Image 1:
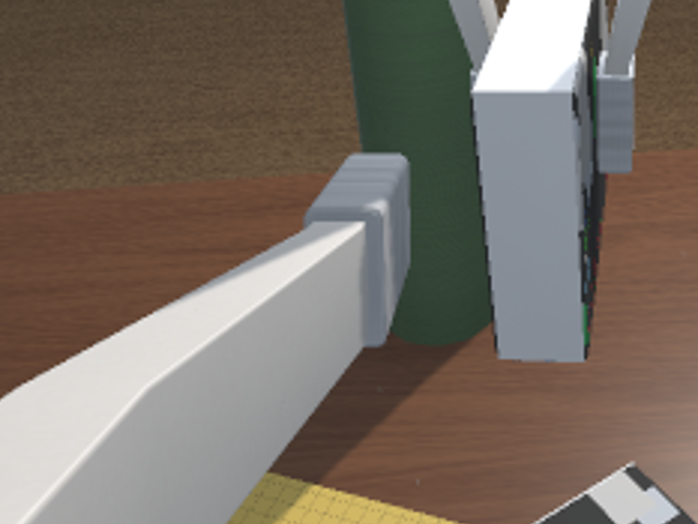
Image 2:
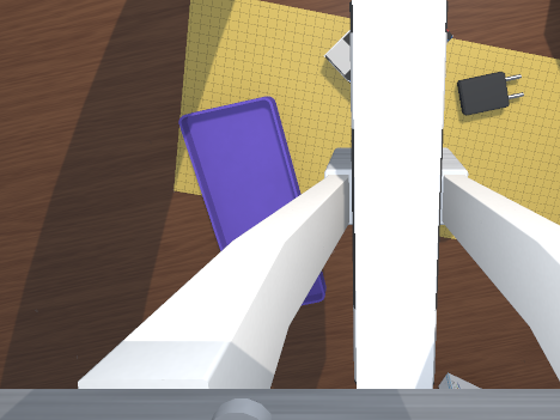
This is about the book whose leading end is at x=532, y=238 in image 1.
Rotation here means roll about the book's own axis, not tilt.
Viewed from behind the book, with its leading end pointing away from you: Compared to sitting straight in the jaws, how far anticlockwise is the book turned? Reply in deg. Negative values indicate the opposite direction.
-2
